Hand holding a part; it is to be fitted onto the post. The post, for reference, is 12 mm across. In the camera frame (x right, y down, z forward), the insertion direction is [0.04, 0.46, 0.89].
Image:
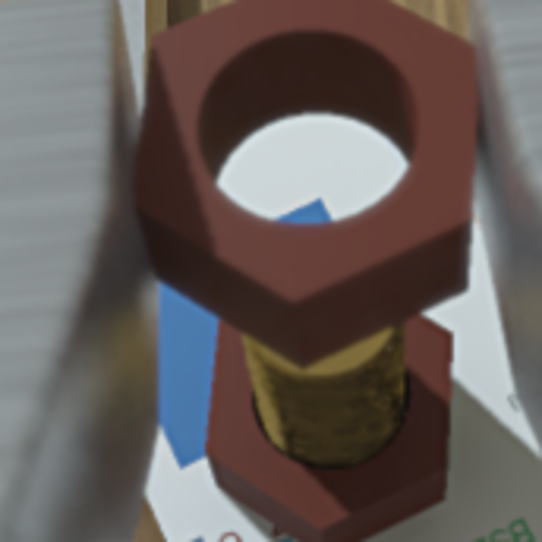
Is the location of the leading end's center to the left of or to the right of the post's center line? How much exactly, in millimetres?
right, 0.3 mm

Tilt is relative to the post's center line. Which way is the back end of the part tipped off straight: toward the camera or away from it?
The back end is tipped away from the camera.

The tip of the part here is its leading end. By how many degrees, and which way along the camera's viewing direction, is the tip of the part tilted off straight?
2.5° toward the camera

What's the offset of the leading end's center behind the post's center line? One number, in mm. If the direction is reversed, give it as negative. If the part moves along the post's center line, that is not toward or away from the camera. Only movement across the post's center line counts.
0.1
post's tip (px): (320, 301)
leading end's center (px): (315, 203)
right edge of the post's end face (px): (402, 292)
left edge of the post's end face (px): (239, 309)
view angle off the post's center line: 21.3 deg
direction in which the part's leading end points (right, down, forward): [0.05, 0.49, 0.87]
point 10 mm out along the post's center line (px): (314, 245)
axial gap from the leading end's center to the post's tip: 16.4 mm
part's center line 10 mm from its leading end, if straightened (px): (308, 132)
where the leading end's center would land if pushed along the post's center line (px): (325, 299)
